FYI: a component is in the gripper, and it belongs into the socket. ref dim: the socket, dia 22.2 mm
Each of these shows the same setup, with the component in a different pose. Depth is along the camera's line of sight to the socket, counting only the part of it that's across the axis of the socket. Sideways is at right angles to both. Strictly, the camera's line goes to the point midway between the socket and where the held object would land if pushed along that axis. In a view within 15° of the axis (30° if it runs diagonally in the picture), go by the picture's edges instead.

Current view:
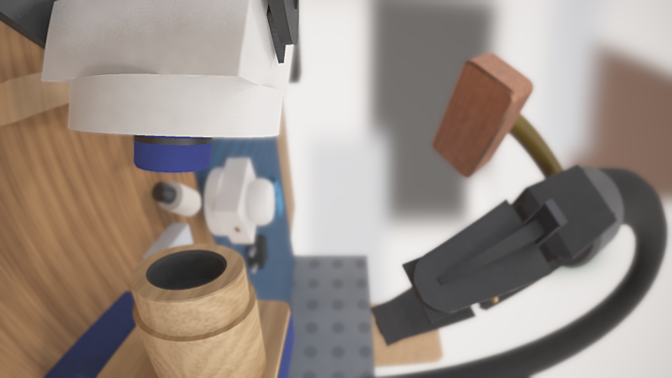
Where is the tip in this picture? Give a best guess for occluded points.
(171, 165)

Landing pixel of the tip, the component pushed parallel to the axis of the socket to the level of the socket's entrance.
(187, 266)

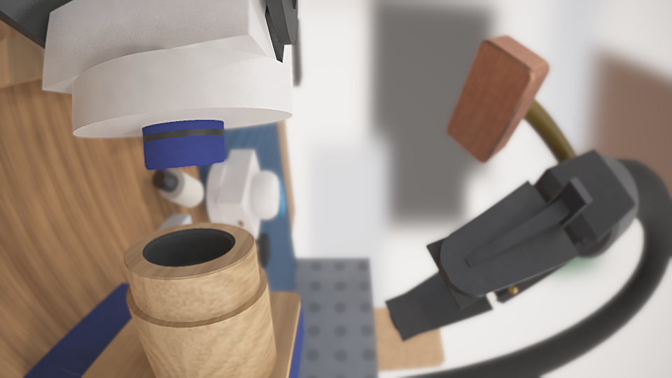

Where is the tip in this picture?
(185, 165)

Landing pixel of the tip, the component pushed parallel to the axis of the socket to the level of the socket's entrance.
(194, 238)

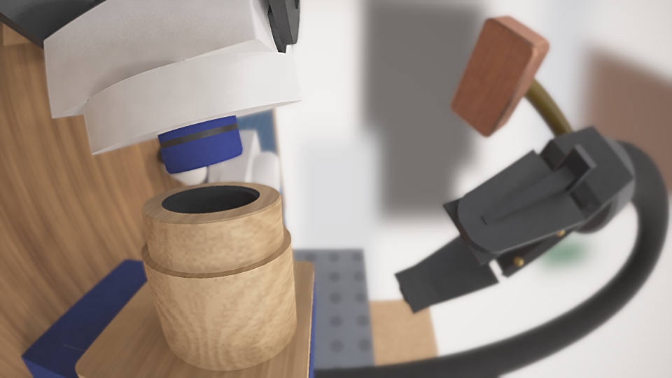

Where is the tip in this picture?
(205, 163)

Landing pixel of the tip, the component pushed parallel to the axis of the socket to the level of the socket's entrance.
(207, 191)

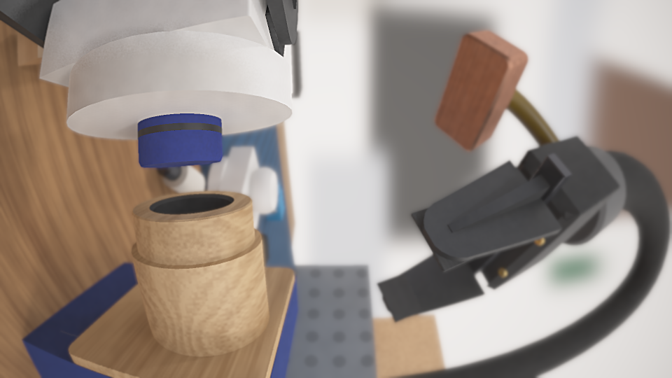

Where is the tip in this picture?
(180, 164)

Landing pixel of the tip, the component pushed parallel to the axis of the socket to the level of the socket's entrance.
(185, 212)

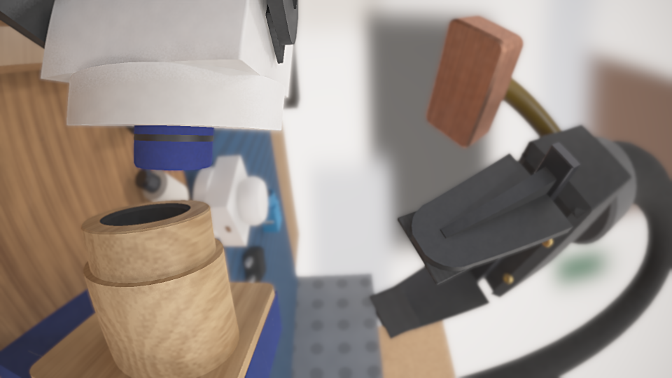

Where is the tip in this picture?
(172, 165)

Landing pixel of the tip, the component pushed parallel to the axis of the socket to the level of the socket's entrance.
(177, 207)

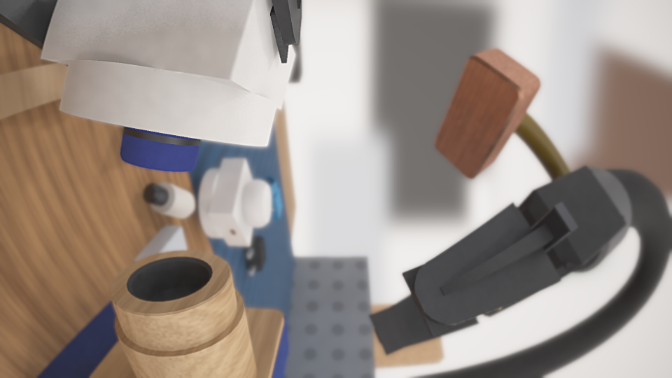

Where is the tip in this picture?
(157, 162)

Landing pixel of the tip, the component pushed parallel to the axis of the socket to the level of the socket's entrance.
(173, 266)

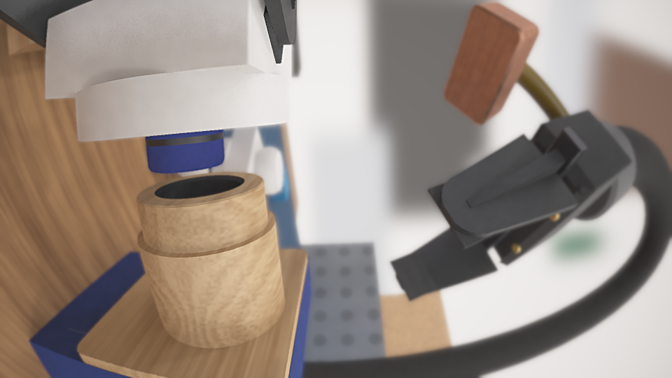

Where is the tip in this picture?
(186, 165)

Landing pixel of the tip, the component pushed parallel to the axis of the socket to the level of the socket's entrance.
(189, 185)
